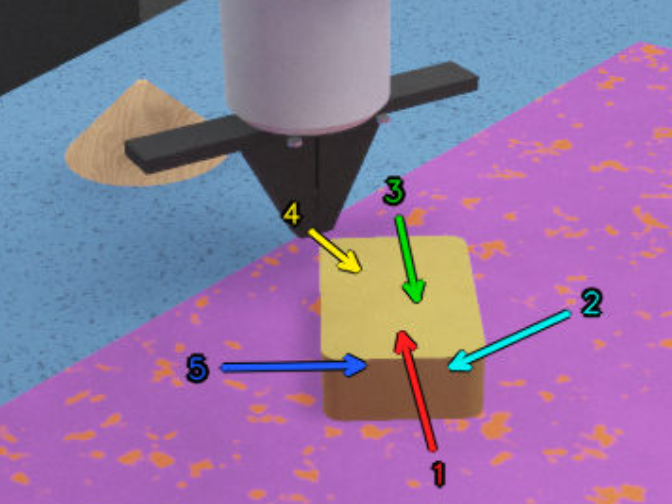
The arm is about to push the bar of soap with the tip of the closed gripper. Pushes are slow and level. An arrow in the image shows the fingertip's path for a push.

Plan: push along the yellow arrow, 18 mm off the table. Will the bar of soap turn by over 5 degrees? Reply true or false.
false
